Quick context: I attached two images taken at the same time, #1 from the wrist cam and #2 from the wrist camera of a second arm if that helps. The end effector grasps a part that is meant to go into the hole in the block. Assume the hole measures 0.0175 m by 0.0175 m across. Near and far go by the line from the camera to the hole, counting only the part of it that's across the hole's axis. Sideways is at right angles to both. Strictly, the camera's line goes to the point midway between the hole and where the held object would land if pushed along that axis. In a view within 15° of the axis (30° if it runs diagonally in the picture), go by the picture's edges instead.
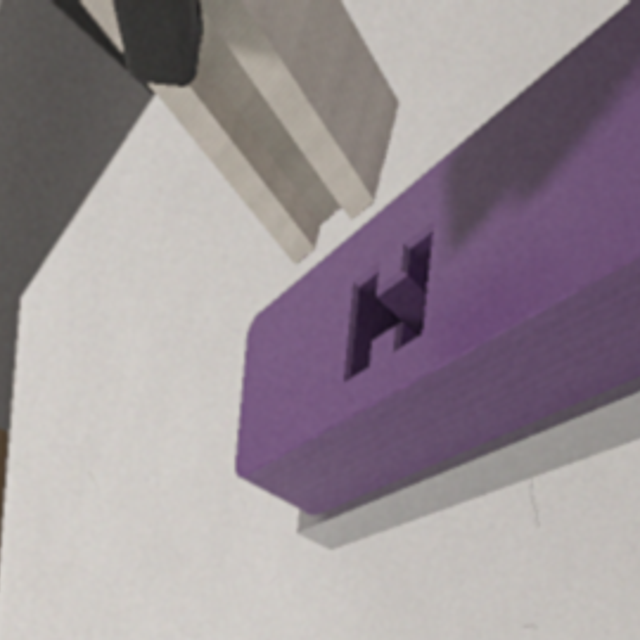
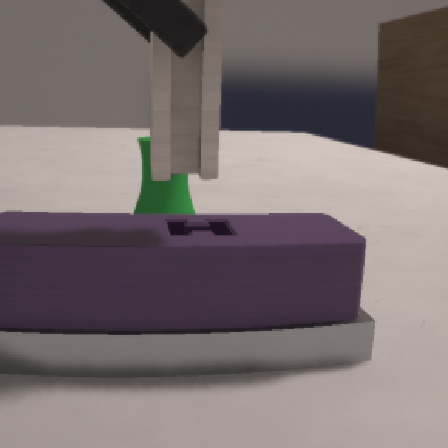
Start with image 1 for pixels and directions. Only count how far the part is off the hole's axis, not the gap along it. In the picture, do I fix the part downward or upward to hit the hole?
Fix it downward in the picture.
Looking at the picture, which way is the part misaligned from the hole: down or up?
Up
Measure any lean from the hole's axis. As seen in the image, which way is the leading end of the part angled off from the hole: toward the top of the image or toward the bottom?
bottom
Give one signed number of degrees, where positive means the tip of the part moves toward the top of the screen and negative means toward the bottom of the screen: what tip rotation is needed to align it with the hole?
9
